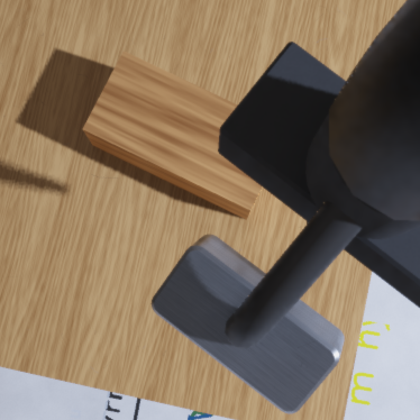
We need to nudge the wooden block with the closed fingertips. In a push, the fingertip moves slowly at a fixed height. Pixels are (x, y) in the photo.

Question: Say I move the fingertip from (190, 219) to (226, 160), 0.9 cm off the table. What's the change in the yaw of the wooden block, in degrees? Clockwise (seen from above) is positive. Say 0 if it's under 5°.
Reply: -26

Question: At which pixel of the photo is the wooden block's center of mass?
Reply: (186, 137)
